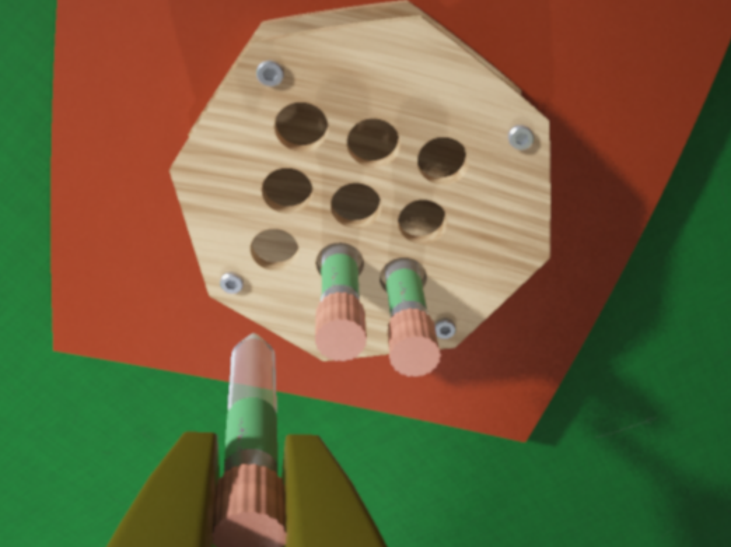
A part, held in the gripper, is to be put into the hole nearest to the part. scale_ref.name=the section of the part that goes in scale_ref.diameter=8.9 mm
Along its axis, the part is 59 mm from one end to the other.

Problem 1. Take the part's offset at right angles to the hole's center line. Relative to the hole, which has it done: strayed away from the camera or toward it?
away

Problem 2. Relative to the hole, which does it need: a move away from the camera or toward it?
toward

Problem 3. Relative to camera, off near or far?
Far

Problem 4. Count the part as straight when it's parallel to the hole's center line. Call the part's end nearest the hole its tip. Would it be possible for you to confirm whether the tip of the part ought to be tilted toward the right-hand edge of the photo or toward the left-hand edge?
It ought to be tilted toward the right-hand edge.

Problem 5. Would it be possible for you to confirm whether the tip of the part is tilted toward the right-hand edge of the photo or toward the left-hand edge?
It is tilted toward the left-hand edge.

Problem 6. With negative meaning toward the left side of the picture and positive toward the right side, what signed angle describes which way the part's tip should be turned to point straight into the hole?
+4°

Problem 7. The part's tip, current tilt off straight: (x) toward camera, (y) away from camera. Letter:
y

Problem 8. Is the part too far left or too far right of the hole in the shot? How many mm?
Left, 2 mm

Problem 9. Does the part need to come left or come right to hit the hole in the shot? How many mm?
Right, 2 mm
